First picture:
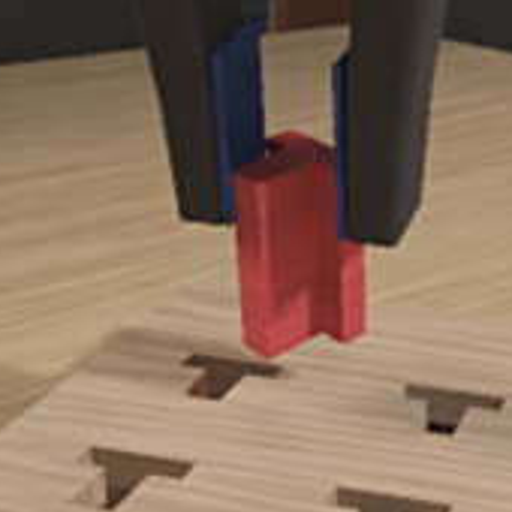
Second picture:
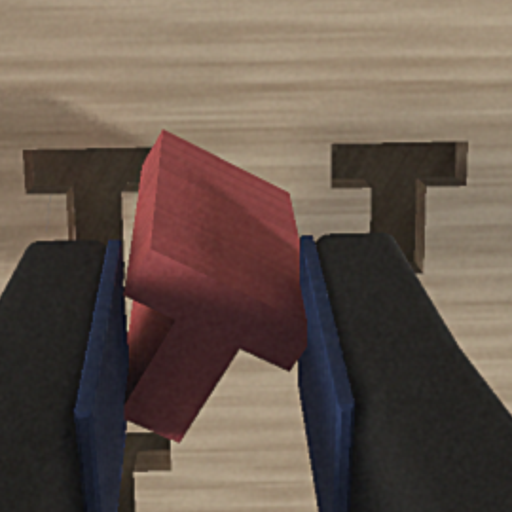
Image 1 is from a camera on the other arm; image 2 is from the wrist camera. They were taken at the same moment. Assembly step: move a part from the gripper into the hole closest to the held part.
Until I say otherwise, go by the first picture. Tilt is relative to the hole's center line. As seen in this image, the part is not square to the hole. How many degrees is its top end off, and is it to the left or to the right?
3 degrees, to the left
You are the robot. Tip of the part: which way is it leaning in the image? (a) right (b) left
a
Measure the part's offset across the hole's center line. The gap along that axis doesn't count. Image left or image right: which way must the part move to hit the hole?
Image left
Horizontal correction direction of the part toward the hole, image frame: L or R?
L
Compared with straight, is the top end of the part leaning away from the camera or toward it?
Toward
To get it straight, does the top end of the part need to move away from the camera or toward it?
Away
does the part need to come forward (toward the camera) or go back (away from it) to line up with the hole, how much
back, 4 mm
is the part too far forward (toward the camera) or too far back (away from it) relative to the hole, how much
too far forward, 4 mm
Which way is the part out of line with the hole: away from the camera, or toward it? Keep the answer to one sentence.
It is out of line toward the camera.
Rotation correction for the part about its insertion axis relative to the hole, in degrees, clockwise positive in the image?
-30
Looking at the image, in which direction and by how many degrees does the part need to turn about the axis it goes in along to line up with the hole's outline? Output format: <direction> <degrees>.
counterclockwise 30
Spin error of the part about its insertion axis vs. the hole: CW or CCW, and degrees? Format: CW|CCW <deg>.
CW 30
